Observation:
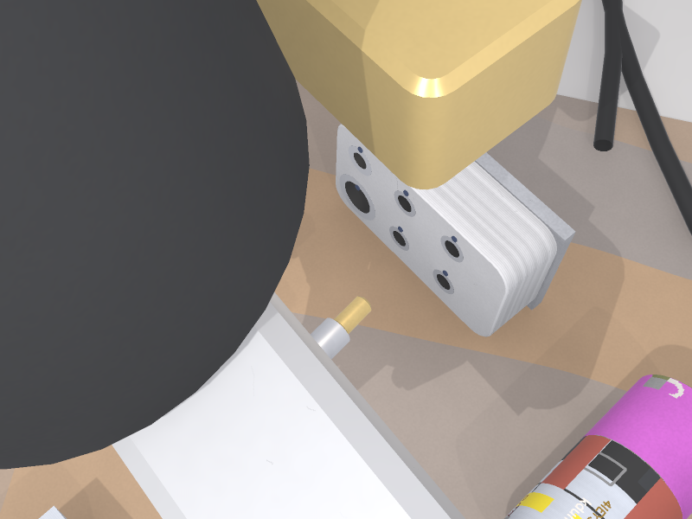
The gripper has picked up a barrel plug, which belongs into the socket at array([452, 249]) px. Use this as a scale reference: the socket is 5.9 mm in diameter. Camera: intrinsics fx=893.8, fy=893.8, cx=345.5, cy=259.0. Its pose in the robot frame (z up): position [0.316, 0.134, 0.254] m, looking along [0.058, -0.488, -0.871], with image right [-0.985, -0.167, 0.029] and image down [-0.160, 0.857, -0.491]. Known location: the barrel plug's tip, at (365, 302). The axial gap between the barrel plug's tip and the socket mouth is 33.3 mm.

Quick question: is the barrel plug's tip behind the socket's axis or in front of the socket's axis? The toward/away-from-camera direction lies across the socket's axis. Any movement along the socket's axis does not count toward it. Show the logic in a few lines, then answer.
Tip at (365, 302), socket at (452, 249)
Gap along the axis ≈ 33.3 mm
Pushed straight in, it lands at (455, 233)
Its miss has a component of 11.9 px toward the viewer
Scale that way ≈ 1.56 px/mm
Offset = 11.9 / 1.56 = 7.6 mm
So: In front

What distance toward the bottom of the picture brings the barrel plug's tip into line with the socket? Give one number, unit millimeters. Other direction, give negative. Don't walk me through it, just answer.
2.9

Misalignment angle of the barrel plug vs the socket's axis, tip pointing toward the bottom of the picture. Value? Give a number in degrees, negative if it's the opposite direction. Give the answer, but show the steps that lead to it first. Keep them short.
Tip at (365, 302)
10 mm back along its center line: (340, 327)
If it were straight, that would be at (337, 323)
The difference has a component of 4.8 px toward the bottom of the picture
At about 3.81 px/mm, that's 4.8 / 3.81 = 1.3 mm
Its tail end leans asin(1.3 / 10) = 7° that way, so its tip points toward the top of the picture
So: -7

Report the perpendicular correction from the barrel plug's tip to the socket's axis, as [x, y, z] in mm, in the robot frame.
[-0.2, 0.2, -8.2]

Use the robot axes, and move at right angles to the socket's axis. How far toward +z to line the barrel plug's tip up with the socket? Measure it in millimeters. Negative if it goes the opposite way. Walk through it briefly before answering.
Move toward the bottom of the picture ≈ 2.9 mm, along [-0.73, 0.60, -0.32]
Move away from the viewer ≈ 7.6 mm, along [0.25, -0.21, -0.95]
z: 2.9 × -0.32 + 7.6 × -0.95 = -8.1 mm
So: -8.1

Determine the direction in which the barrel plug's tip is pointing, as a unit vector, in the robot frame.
[-0.53, -0.85, 0.01]

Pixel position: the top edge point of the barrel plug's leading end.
(360, 296)

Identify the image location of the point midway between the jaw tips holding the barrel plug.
(295, 380)

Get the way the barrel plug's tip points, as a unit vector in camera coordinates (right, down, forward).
[0.67, -0.64, 0.38]

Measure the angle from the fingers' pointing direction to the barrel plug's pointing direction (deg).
74
